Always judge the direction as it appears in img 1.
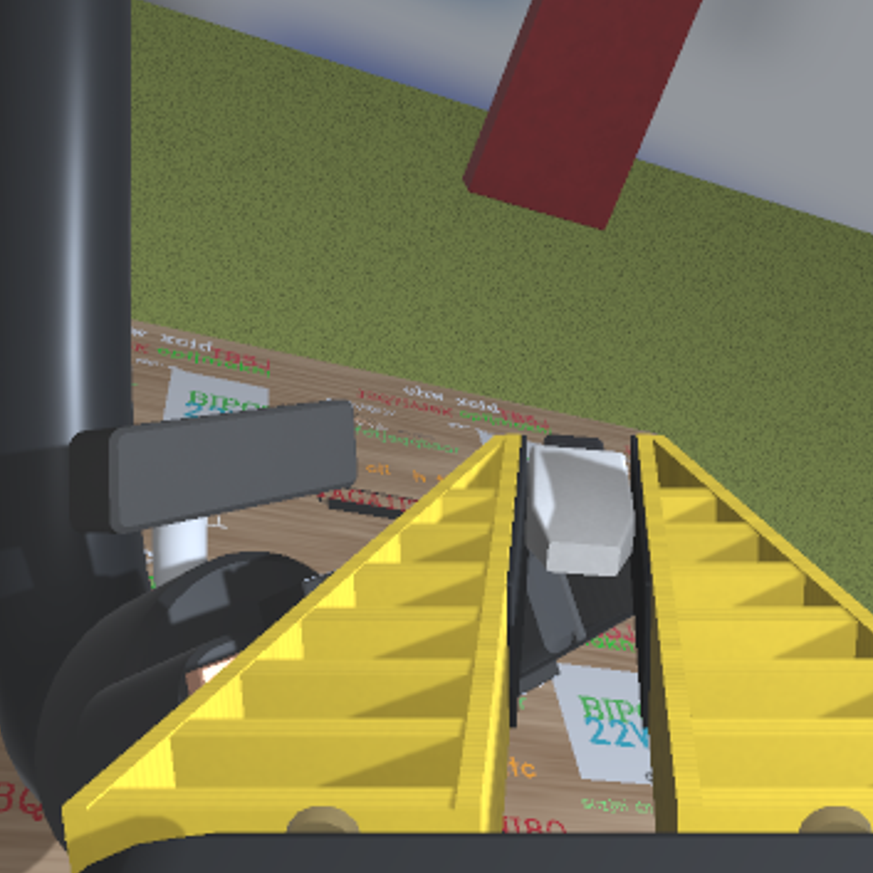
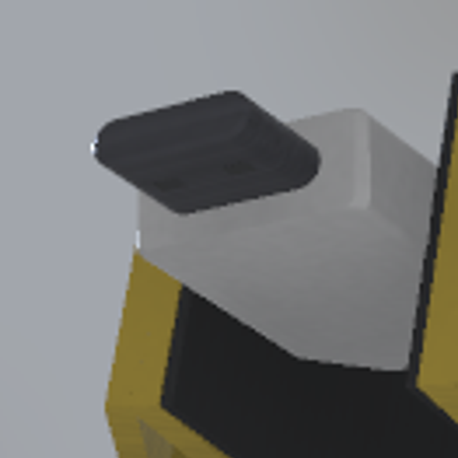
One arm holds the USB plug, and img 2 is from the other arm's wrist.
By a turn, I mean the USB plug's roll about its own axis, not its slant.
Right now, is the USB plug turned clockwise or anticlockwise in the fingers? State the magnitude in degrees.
6° clockwise
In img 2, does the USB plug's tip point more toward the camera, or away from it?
Toward
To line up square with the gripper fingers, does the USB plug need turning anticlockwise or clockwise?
Anticlockwise
